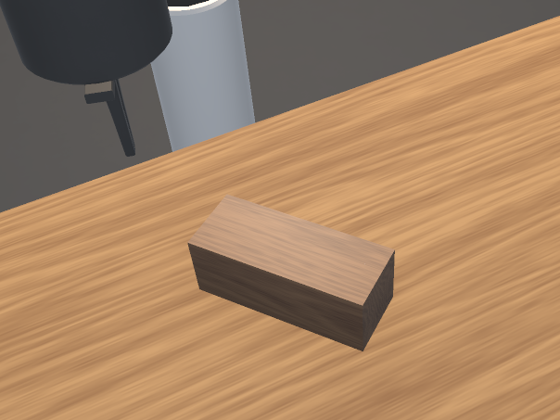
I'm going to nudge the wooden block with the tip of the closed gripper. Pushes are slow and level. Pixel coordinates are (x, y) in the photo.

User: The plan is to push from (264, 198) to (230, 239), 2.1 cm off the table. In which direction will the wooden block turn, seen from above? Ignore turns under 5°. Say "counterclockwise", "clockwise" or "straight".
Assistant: counterclockwise
